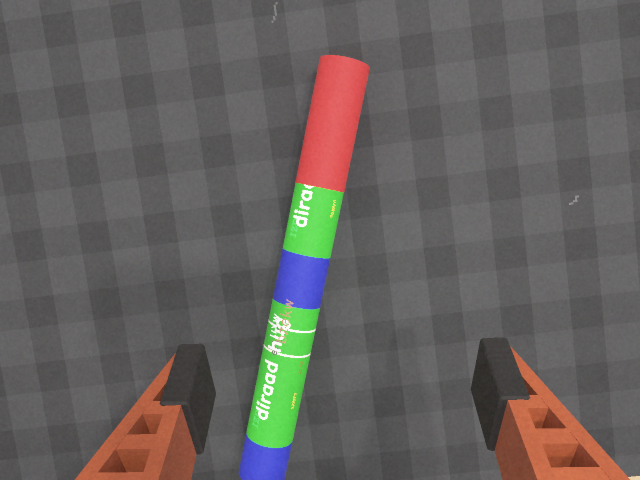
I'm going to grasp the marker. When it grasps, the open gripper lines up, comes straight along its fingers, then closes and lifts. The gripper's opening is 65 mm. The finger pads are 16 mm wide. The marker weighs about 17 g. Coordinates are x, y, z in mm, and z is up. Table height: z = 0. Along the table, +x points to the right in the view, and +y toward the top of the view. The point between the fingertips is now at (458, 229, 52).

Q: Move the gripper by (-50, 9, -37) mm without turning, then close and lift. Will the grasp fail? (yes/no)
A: yes

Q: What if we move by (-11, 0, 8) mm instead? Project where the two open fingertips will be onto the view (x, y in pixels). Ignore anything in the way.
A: (155, 380) and (434, 375)

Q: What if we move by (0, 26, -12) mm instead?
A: (219, 260) and (465, 254)

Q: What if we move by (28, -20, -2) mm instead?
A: (323, 443) and (583, 439)

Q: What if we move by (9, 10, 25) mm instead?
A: (224, 365) and (558, 358)

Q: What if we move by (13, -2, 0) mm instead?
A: (262, 378) and (527, 374)

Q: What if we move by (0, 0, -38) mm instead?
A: (239, 329) and (443, 325)
